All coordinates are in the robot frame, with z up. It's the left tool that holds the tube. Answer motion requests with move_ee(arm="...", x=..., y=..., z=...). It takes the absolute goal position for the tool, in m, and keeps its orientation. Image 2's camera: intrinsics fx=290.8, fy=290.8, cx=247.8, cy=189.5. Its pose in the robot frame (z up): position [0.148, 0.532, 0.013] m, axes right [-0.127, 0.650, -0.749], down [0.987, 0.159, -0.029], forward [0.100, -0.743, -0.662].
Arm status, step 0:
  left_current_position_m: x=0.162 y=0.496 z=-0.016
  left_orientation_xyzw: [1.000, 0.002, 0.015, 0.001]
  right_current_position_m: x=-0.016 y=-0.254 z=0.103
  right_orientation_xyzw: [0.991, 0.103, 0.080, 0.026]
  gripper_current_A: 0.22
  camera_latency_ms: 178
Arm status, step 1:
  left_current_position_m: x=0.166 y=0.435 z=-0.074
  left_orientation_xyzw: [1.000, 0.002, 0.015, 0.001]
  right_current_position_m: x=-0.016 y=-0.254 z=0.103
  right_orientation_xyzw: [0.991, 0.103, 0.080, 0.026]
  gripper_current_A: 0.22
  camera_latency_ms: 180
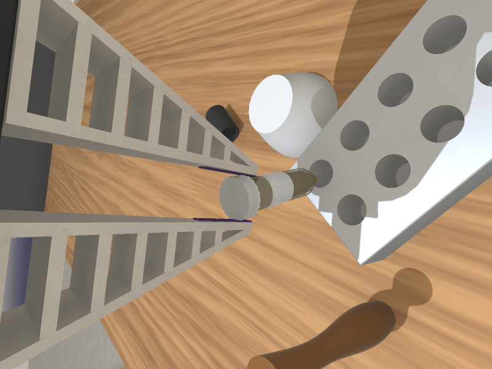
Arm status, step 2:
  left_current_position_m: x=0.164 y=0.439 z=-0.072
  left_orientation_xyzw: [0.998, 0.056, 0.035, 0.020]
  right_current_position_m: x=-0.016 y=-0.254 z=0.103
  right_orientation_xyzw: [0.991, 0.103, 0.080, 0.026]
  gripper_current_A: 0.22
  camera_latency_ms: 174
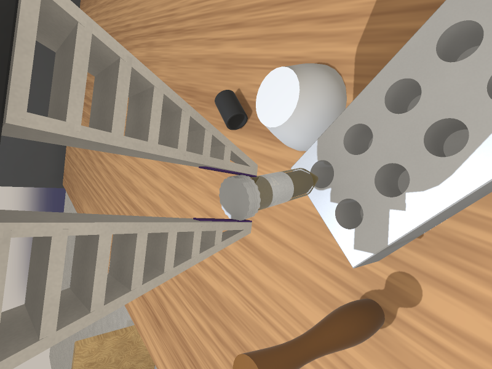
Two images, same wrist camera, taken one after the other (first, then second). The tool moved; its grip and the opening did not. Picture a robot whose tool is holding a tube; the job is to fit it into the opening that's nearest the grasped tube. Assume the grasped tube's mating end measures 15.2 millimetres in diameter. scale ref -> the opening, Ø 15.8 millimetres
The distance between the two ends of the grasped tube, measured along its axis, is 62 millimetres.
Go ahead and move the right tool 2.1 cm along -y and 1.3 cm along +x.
move_ee(arm="right", x=-0.003, y=-0.275, z=0.103)

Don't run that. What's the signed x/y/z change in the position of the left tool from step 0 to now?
x=0.002 y=-0.057 z=-0.056
